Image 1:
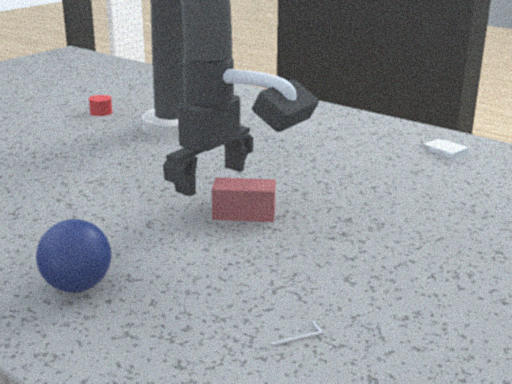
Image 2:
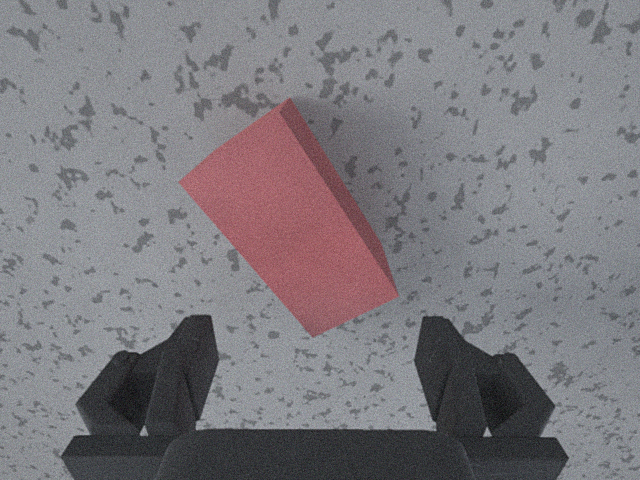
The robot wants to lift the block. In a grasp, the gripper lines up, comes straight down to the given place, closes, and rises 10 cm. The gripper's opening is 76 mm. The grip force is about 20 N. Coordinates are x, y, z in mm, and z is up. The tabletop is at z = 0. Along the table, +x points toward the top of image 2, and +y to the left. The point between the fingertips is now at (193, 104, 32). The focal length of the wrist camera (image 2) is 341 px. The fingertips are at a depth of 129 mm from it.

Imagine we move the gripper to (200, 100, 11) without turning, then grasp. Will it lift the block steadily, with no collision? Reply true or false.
false
